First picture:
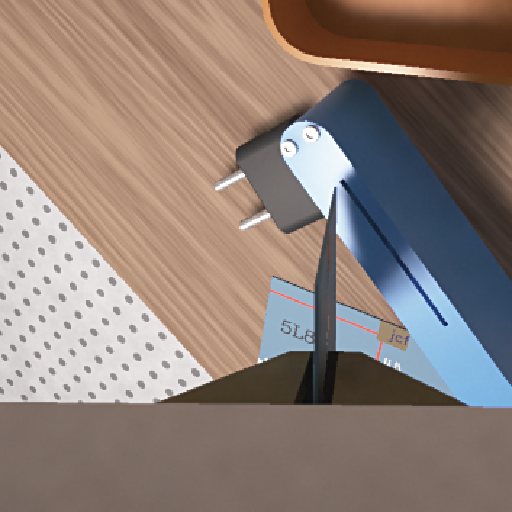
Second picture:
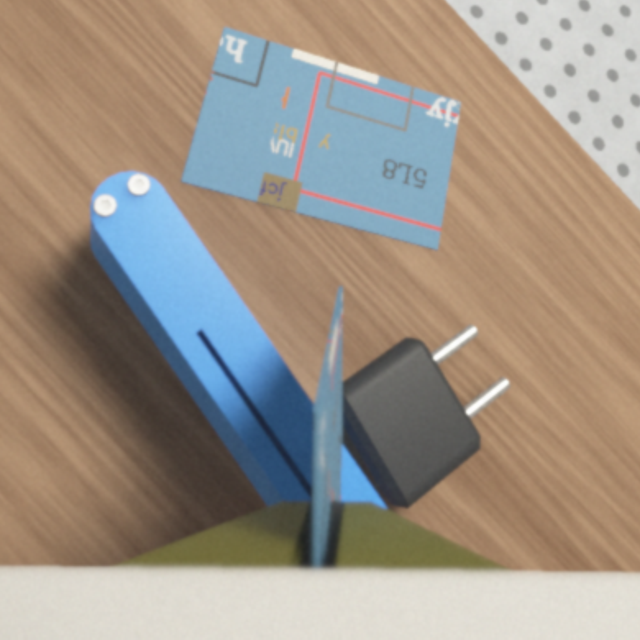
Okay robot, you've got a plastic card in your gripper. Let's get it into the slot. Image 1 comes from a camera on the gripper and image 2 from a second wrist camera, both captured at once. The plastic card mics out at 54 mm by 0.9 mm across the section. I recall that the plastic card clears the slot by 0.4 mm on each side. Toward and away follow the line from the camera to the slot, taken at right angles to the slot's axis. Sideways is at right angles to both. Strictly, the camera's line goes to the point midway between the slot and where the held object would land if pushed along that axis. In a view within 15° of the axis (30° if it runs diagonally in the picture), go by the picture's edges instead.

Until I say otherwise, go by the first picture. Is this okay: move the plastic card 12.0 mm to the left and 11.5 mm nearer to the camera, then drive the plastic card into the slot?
No. That move goes the wrong way. Swing the plastic card's rear end 9° to the left and 23° further from the camera, pivoting on its tip. Roll it 35° anticlockwise, as seen from its rear end. Move the plastic card 12.0 mm to the right and 11.5 mm nearer to the camera. Then slide it straight in.
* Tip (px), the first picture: (335, 276)
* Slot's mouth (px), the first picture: (394, 253)
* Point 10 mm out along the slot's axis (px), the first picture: (384, 272)
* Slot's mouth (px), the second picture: (265, 426)
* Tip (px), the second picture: (340, 402)
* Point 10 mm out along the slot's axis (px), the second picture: (274, 428)
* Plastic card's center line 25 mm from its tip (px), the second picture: (335, 442)
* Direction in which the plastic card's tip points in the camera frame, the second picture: [0.01, 0.00, 1.00]
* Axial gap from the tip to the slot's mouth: 9.3 mm
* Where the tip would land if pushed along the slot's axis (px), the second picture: (329, 401)
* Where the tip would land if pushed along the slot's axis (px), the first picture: (345, 259)

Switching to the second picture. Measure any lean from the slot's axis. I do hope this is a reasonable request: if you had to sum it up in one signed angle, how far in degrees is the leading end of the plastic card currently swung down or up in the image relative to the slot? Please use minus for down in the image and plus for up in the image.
+17°

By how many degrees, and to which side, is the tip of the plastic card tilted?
18° to the right

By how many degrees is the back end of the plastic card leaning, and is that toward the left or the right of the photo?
18°, toward the left.
